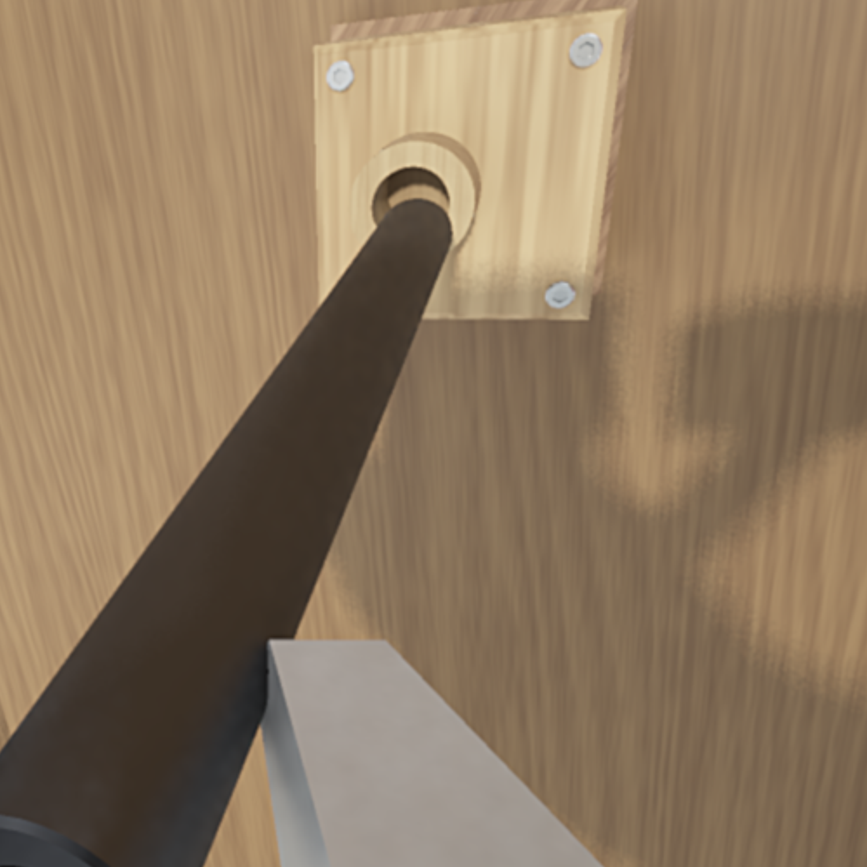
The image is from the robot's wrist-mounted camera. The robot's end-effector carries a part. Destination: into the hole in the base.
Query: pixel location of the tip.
[414, 235]

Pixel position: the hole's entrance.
[409, 206]

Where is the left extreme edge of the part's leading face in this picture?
[377, 232]

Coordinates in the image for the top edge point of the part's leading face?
[420, 198]

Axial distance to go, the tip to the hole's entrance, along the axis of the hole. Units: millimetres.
Hard to tell when looking along the axis: about 7 to 26 mm. A look from the side would settle it.

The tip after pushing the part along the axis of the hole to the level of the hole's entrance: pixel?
[429, 212]

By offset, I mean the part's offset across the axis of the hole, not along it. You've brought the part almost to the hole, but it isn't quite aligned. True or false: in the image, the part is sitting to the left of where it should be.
False

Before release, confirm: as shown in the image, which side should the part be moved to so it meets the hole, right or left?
Left

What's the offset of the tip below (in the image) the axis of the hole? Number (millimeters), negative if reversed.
0.7

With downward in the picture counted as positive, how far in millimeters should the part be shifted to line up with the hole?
-0.7 mm

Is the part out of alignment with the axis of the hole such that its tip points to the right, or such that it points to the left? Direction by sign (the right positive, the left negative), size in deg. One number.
-1

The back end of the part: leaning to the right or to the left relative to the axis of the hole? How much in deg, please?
1° right
